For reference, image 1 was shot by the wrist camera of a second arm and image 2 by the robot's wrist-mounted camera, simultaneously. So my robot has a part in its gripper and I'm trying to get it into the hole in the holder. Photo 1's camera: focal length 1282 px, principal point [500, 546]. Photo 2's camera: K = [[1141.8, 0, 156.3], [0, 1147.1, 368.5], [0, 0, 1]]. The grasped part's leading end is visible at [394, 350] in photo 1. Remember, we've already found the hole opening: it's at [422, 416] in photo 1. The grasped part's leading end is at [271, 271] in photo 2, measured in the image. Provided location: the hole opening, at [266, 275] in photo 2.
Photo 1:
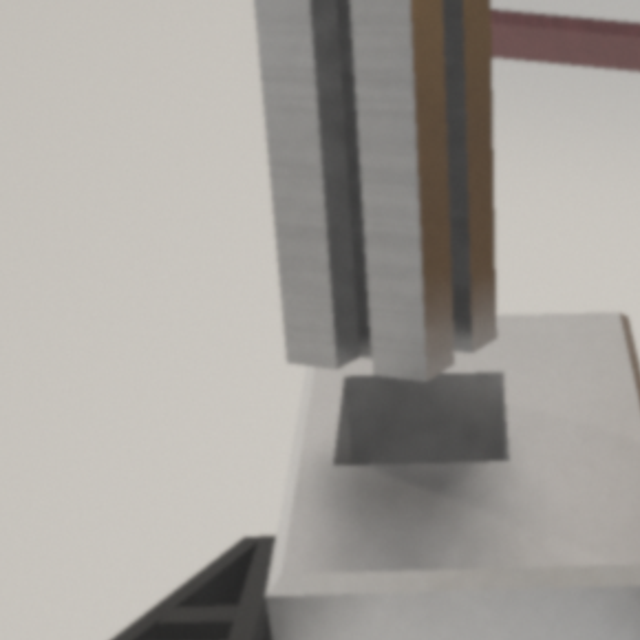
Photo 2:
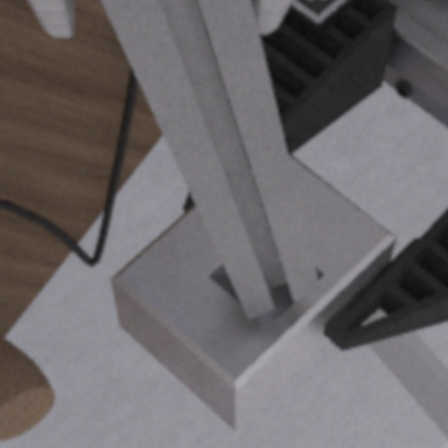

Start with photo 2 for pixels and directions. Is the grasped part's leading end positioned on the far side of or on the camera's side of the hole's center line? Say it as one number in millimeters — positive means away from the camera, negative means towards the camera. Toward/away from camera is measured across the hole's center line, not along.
-3
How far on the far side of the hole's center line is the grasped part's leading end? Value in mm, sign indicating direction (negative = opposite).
-3
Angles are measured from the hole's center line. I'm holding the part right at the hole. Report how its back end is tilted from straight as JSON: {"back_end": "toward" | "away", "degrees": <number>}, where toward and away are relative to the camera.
{"back_end": "toward", "degrees": 10}
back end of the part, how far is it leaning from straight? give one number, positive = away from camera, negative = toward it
-10°
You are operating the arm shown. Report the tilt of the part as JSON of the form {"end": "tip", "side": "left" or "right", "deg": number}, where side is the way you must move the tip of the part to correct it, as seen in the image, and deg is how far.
{"end": "tip", "side": "left", "deg": 8}
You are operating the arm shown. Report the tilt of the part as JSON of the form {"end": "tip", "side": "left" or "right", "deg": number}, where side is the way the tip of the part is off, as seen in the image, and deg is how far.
{"end": "tip", "side": "right", "deg": 8}
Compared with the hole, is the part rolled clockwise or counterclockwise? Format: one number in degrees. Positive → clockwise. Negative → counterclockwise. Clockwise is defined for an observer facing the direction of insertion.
27
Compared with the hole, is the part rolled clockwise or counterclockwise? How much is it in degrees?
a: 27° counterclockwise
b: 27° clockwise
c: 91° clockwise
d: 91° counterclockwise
b
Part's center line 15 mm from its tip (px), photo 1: [386, 192]
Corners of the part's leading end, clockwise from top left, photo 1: [286, 363], [367, 323], [497, 338], [426, 381]
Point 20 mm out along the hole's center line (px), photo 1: [411, 227]
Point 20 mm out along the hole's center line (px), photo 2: [269, 224]
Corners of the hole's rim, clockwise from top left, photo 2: [208, 276], [264, 225], [324, 274], [268, 327]
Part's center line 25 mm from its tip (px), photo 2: [254, 224]
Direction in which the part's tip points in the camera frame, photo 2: [0.21, 0.25, 0.95]
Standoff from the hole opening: 7 mm
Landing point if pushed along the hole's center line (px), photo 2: [270, 287]
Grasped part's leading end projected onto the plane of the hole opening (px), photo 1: [398, 409]
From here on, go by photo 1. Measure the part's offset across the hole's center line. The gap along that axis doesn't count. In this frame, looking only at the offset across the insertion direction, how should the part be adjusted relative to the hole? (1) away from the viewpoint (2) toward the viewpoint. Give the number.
2
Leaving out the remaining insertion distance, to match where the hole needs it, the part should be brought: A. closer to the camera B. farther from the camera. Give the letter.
A
